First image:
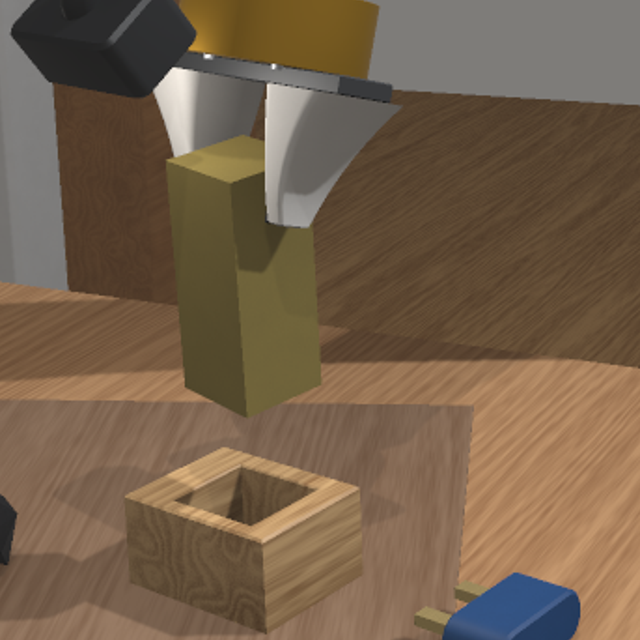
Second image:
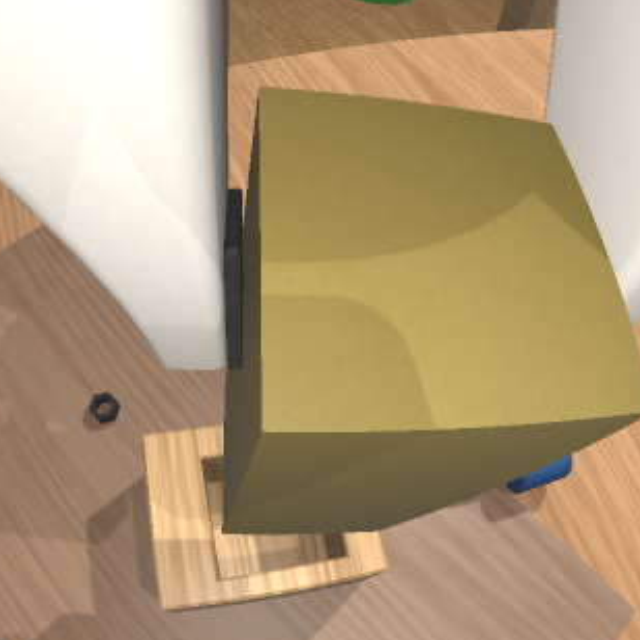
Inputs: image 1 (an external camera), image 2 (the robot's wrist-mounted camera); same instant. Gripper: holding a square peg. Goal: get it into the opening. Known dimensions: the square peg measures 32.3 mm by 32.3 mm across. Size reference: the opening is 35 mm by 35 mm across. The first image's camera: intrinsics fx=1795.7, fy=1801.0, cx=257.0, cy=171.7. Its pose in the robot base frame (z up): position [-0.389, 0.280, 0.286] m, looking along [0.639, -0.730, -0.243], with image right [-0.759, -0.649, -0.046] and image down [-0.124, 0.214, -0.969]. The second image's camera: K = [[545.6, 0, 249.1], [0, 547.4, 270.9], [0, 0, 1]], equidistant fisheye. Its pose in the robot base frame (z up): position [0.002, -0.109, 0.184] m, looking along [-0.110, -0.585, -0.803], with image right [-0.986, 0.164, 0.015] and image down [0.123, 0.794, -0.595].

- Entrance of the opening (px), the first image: (245, 493)
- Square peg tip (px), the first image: (253, 386)
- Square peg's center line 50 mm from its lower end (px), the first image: (243, 246)
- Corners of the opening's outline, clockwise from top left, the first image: (172, 499), (240, 464), (318, 488), (251, 525)
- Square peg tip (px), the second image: (300, 458)
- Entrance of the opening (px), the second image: (272, 507)
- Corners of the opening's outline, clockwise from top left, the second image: (200, 458), (320, 439), (347, 555), (218, 578)
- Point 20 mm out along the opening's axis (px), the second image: (276, 491)
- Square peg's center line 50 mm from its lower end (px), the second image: (363, 372)
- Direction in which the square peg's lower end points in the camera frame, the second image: [-0.08, 0.53, 0.84]
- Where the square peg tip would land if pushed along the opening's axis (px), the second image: (286, 499)
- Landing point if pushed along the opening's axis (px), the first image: (258, 495)
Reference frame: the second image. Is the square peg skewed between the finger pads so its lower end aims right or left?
Left
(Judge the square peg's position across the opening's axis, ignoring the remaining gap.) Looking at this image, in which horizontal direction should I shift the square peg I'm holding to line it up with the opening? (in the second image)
To the left.
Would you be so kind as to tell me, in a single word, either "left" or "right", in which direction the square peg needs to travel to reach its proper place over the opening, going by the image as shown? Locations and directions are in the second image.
left
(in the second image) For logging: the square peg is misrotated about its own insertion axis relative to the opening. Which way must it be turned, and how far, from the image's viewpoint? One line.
counterclockwise 9.5 degrees
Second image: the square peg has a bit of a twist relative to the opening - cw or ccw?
cw
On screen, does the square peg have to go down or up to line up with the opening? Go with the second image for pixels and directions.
Down
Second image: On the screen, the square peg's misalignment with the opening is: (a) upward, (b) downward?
(a) upward
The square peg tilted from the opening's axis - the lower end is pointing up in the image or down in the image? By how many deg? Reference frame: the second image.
Up, 4.4 deg
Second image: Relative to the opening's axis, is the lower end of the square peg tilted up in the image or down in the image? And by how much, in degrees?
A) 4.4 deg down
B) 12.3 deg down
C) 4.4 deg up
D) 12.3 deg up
C
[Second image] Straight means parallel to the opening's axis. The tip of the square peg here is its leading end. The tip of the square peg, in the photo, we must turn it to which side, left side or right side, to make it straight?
right
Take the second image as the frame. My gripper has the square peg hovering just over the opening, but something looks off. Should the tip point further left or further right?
Further right.
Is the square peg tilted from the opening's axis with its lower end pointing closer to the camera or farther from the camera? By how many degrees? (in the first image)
Farther, 5.6 deg
